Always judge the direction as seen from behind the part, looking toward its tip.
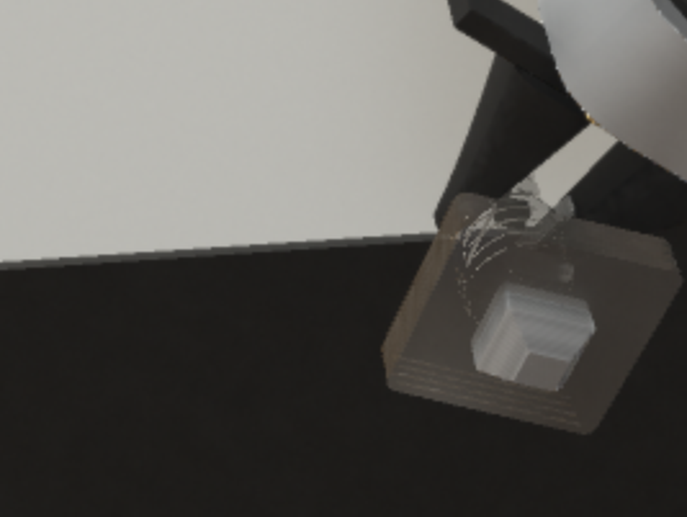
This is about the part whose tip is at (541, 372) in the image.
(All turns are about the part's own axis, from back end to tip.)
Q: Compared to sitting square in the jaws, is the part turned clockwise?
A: Yes
